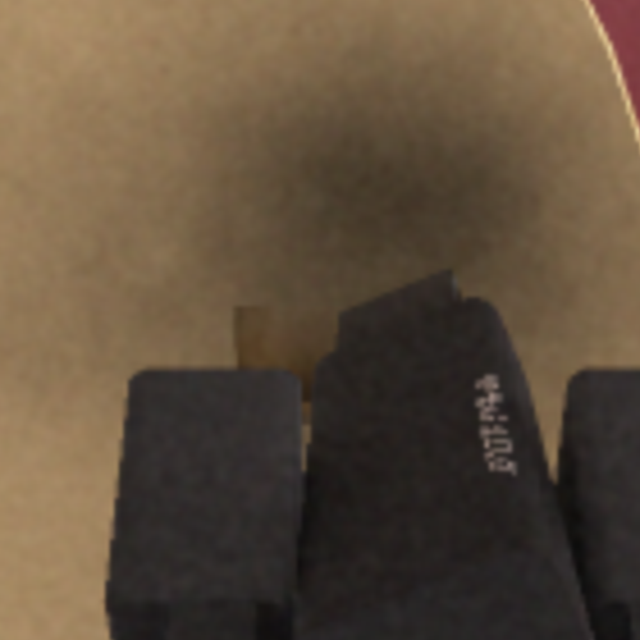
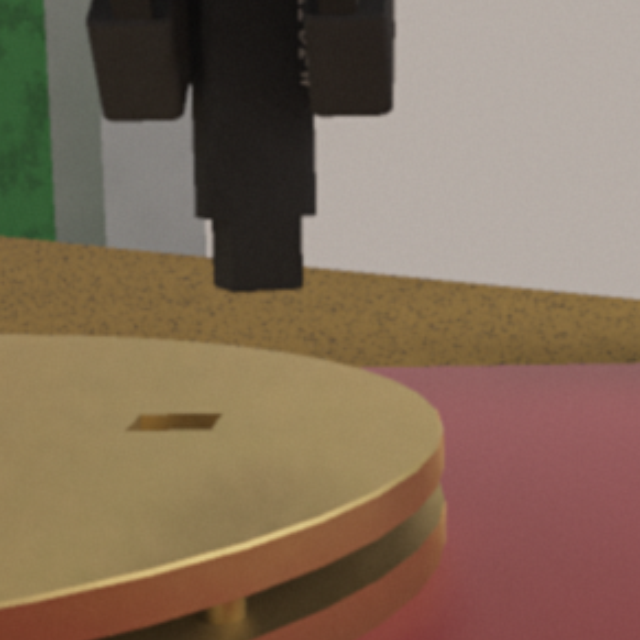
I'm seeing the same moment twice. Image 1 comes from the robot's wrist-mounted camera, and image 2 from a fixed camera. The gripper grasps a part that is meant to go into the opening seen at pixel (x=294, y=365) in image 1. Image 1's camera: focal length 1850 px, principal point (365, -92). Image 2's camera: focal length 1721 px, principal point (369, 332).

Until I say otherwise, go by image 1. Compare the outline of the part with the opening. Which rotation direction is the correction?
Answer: Clockwise
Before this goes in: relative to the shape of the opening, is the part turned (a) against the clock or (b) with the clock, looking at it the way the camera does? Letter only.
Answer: a
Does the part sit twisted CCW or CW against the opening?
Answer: It sits twisted 22° CCW.
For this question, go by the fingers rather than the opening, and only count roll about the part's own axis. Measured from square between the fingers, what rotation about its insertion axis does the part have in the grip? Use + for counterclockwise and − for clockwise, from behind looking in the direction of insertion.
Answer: 22°
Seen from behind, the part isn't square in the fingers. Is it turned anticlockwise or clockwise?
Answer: anticlockwise
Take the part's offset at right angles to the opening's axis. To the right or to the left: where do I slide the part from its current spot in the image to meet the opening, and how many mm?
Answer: To the left, 10.3 mm
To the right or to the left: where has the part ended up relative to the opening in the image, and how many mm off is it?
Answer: To the right, 10.3 mm
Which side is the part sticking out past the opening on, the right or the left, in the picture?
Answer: right
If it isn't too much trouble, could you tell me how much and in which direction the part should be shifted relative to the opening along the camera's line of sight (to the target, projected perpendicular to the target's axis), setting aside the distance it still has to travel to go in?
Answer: 8.3 mm away from the camera
